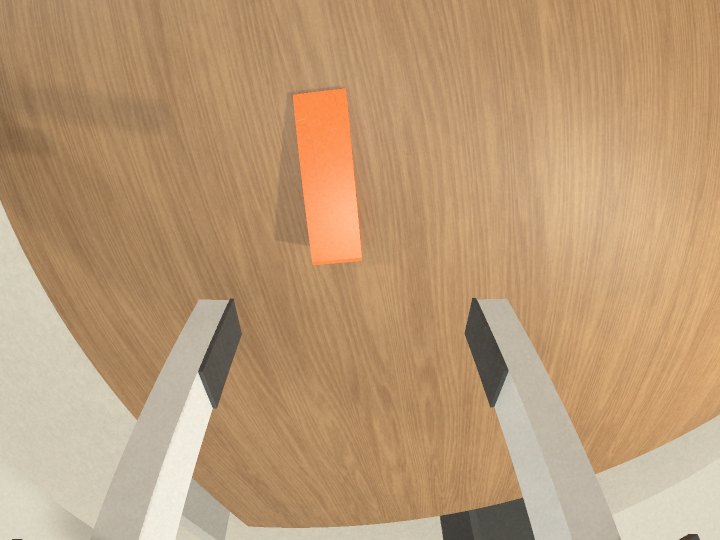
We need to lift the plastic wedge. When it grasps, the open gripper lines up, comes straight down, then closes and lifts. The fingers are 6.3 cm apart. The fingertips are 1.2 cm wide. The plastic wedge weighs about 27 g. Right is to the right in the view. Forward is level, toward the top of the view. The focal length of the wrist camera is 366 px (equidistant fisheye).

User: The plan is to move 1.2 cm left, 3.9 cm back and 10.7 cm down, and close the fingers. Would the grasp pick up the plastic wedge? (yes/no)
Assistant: yes

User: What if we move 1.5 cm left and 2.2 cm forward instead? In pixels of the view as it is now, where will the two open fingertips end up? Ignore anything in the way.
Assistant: (170, 245) and (422, 243)

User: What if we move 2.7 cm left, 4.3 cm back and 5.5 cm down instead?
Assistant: (230, 316) and (363, 317)

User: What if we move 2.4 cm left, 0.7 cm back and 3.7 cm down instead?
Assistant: (207, 271) and (374, 271)

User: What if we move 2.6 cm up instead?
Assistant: (211, 387) and (495, 386)

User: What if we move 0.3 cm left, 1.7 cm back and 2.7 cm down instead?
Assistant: (257, 307) and (432, 307)

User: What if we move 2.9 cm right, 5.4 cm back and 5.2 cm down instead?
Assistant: (348, 337) and (478, 334)

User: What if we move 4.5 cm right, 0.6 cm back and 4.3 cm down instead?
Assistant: (388, 258) and (539, 259)
